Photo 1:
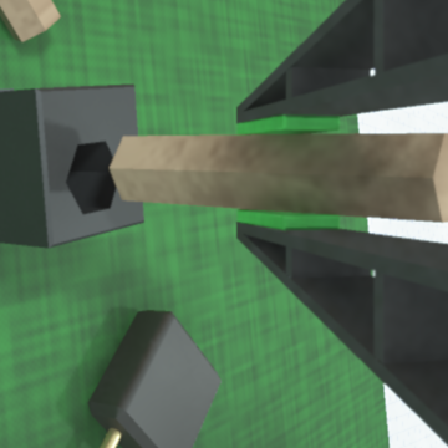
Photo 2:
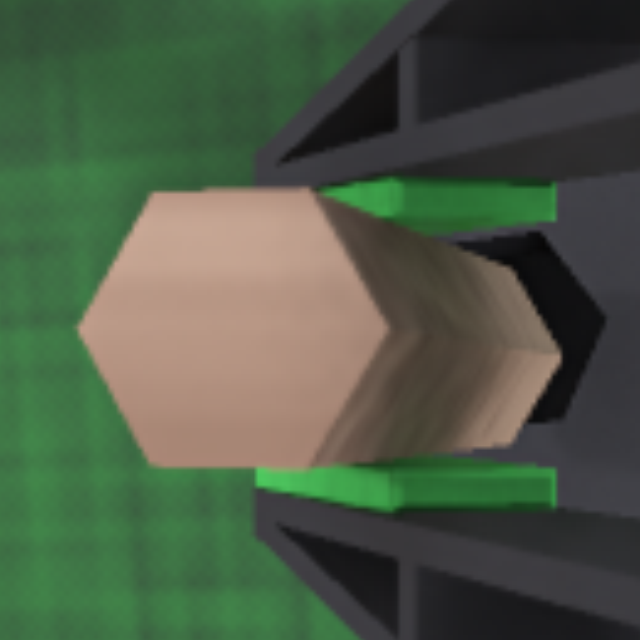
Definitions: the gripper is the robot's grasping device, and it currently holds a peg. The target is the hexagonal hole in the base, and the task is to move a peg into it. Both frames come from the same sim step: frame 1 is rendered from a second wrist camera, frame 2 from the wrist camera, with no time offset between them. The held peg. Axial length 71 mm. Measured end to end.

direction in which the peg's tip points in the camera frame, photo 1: [-0.73, -0.02, 0.68]

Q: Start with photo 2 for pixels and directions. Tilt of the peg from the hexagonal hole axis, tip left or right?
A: left

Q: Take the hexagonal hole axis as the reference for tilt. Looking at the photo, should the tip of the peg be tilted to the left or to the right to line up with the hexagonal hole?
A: To the right.

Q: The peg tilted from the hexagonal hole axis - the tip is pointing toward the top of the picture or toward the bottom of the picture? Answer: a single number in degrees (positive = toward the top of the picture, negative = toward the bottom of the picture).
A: -1
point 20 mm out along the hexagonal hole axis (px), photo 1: (160, 178)

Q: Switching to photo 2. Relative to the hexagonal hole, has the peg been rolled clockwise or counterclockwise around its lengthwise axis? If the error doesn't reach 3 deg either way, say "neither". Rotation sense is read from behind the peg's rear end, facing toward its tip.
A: clockwise

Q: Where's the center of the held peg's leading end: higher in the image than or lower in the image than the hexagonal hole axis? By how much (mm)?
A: 2.2 mm lower

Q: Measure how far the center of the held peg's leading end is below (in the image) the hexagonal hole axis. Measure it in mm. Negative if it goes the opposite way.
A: 2.2
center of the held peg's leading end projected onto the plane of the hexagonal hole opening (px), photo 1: (95, 168)
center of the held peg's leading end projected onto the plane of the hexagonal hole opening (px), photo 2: (492, 357)
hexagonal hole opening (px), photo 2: (496, 332)
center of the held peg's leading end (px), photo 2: (459, 356)
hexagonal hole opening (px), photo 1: (94, 177)
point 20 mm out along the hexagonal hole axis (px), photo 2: (442, 327)
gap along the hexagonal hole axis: 12.4 mm
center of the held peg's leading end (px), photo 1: (135, 168)

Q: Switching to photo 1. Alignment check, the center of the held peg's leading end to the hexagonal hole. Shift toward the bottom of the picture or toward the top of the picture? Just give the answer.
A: down

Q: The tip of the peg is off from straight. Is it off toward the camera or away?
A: away

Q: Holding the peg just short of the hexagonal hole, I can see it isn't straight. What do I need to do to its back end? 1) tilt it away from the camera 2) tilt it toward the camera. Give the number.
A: 1
